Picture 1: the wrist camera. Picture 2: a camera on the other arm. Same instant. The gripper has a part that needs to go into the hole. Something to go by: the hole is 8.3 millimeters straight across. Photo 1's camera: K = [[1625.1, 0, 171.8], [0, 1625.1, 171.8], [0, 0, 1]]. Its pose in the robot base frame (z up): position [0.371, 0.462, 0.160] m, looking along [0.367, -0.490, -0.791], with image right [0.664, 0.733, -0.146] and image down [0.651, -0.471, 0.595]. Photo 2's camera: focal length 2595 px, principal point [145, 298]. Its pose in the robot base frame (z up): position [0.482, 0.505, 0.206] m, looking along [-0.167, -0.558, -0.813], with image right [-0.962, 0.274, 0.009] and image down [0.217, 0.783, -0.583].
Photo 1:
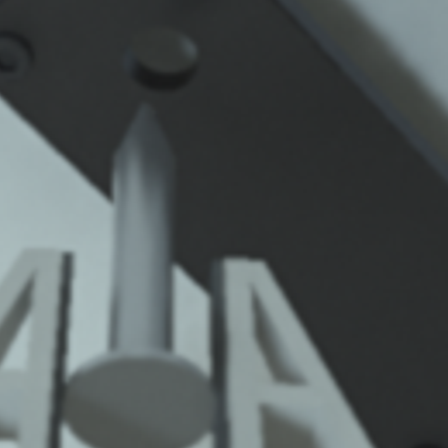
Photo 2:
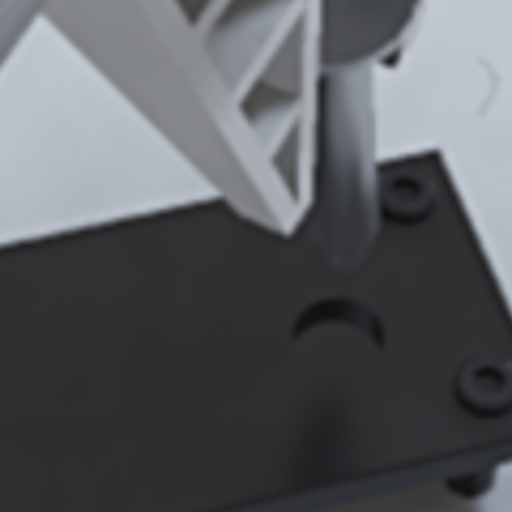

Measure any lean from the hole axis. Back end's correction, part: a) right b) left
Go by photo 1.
b
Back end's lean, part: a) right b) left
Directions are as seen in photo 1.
a
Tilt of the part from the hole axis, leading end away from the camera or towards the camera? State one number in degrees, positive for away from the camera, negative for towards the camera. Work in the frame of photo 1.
-1
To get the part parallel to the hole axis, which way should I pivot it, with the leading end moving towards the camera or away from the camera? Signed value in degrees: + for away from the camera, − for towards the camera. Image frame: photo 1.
1
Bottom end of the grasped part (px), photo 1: [146, 107]
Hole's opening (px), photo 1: [160, 59]
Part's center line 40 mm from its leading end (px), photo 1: [139, 394]
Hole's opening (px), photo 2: [338, 334]
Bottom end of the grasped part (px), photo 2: [346, 274]
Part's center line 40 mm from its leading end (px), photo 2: [330, 6]
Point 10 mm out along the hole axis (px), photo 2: [347, 269]
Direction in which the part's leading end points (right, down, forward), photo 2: [0.10, 0.49, 0.87]
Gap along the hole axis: 9.1 mm
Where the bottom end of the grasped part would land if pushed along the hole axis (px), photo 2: [339, 334]
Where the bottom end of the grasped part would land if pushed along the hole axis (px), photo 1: [159, 59]
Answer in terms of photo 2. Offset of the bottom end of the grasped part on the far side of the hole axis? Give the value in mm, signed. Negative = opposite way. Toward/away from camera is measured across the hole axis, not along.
0.1
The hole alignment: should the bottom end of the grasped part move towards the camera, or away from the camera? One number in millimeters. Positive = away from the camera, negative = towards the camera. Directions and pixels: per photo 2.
-0.1
